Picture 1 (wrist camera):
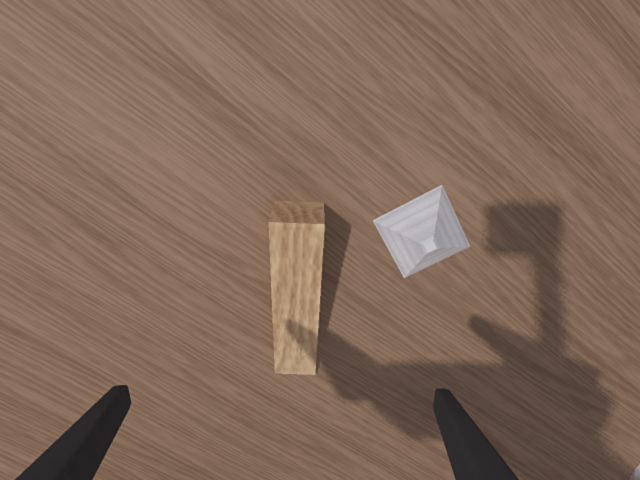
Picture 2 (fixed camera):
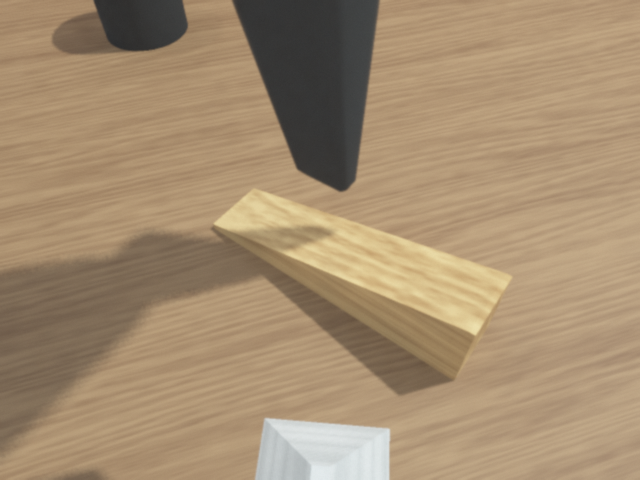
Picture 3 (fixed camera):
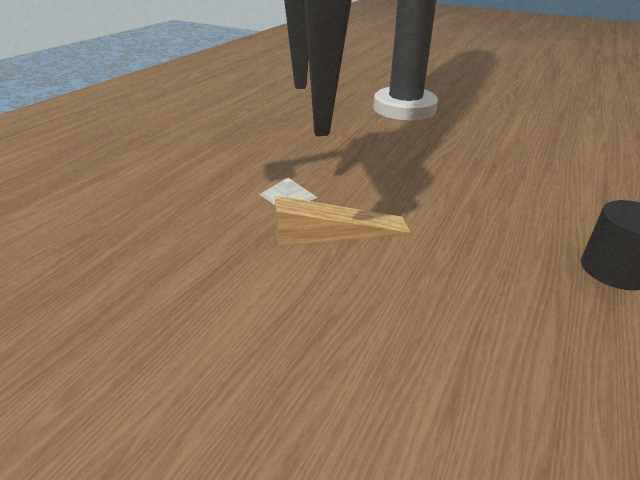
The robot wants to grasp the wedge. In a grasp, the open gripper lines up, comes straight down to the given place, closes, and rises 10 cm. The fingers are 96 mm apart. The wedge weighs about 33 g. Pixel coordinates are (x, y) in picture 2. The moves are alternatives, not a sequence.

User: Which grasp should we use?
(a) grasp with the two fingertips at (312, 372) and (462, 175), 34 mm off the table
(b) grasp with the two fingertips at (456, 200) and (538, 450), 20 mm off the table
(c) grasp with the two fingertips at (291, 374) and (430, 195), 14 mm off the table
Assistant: (c)

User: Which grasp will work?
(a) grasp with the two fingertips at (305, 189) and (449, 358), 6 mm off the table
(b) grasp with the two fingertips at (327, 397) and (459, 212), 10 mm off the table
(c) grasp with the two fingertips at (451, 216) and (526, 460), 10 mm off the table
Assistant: (b)

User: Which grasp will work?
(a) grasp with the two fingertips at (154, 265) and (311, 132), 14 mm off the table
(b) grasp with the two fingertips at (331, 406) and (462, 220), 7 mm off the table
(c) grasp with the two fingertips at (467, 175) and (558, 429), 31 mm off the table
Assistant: (b)

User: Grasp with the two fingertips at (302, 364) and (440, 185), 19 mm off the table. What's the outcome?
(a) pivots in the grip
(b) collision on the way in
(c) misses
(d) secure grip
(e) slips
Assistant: d

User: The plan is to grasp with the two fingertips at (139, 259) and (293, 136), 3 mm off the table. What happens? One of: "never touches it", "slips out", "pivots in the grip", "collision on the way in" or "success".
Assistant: never touches it

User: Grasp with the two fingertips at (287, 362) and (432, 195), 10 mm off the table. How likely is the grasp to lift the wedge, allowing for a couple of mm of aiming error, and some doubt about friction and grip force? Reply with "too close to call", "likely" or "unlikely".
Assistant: likely
